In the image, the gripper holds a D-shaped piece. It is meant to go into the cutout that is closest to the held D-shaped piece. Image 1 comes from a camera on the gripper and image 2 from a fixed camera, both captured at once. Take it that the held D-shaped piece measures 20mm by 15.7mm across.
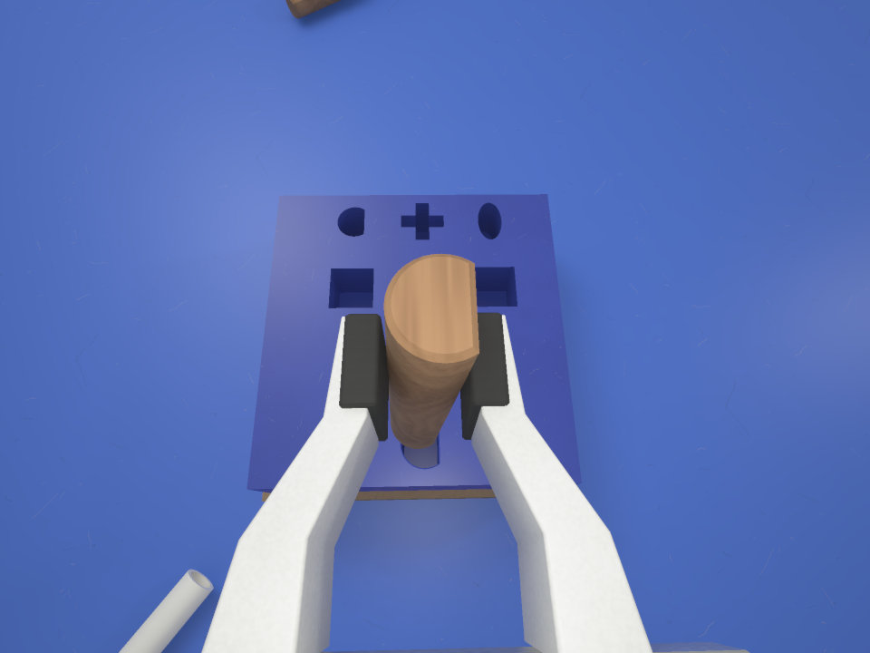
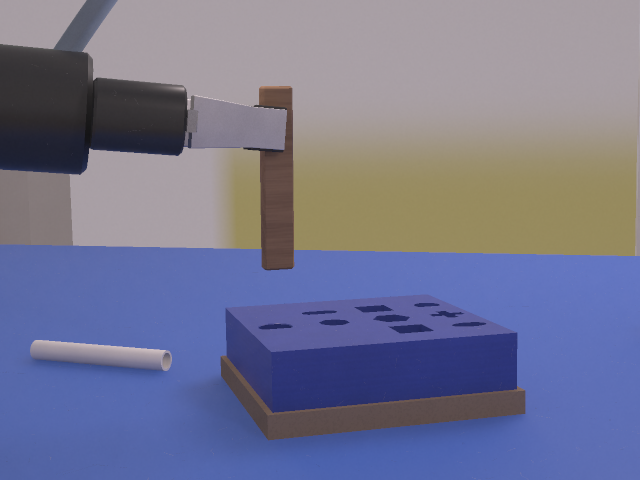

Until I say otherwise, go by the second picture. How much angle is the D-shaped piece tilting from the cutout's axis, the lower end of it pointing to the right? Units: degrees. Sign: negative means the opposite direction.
-0.6
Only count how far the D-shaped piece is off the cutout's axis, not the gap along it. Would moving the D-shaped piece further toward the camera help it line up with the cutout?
Yes
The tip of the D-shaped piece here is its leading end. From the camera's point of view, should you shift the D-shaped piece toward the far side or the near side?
The near side
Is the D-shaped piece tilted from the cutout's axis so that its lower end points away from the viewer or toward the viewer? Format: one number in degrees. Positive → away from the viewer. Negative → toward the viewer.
+3.1
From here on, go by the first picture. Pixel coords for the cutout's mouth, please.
[424, 443]
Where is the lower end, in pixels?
[417, 421]
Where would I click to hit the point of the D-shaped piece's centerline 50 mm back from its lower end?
[424, 389]
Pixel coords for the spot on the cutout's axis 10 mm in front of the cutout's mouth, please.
[424, 440]
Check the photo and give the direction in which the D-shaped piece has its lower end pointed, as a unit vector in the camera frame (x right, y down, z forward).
[-0.07, 0.36, 0.93]
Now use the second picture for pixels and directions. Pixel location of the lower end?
[277, 268]
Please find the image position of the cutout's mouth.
[275, 326]
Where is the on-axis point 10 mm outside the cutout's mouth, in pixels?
[274, 310]
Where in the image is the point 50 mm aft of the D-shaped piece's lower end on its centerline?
[276, 186]
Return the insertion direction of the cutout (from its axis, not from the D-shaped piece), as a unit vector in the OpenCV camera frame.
[0.02, 0.99, 0.11]
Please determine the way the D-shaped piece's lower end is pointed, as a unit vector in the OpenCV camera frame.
[0.01, 0.99, 0.17]
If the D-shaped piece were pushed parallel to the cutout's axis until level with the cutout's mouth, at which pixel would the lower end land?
[279, 325]
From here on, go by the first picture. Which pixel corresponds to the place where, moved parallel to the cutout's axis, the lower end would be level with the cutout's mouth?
[418, 436]
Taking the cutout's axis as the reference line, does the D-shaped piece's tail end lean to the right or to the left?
right
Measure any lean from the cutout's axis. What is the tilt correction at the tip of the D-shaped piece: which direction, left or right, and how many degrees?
Right, 3.2°
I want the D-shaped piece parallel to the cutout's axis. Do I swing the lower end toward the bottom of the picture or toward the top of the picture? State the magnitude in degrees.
down, 0.1 degrees
